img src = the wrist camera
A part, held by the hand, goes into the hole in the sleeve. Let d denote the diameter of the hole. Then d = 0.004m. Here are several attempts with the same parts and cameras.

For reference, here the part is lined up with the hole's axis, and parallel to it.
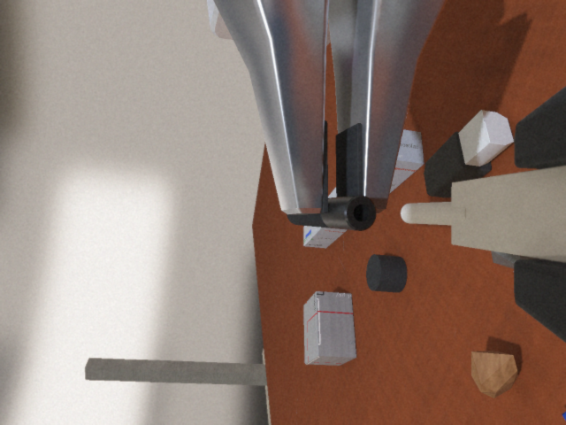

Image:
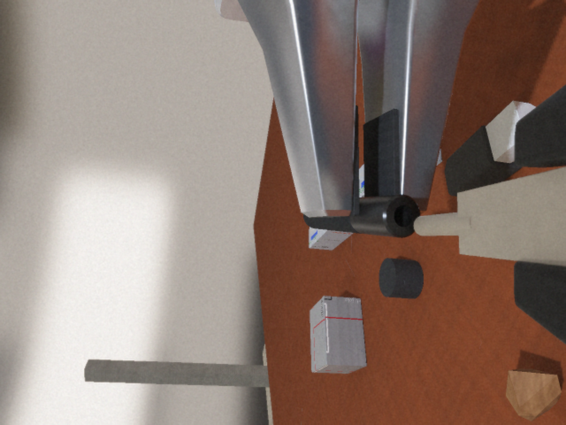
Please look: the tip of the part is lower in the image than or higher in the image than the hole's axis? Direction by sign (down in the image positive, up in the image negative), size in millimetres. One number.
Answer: 2
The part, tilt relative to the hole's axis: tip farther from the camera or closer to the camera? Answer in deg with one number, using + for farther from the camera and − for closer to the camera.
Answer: 6
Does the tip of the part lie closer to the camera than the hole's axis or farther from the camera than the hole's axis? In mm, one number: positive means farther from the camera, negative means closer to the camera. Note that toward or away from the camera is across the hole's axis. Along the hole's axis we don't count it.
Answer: 3
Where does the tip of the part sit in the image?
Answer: (422, 225)
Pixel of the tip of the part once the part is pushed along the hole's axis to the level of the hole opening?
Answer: (417, 225)
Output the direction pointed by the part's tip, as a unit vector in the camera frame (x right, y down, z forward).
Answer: [-0.19, 0.06, 0.98]

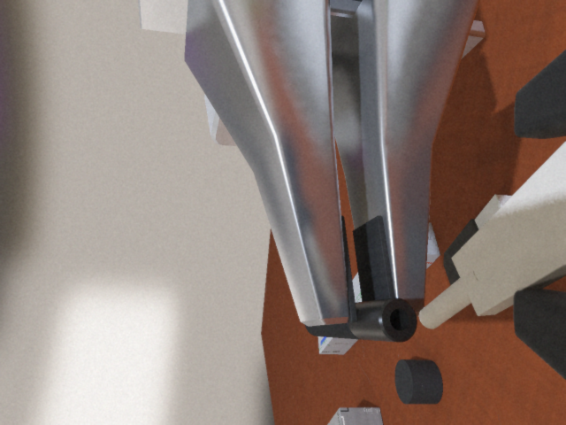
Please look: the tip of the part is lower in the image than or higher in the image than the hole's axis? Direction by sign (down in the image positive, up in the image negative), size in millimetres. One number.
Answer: 0
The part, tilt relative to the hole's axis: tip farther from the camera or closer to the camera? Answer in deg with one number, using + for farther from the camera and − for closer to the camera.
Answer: 2
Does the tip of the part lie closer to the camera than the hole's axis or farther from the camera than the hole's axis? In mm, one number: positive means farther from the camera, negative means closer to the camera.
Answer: 1
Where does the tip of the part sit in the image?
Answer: (428, 318)
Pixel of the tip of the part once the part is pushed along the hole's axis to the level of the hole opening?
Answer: (405, 319)
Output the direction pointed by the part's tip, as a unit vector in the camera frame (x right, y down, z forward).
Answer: [-0.21, 0.59, 0.78]
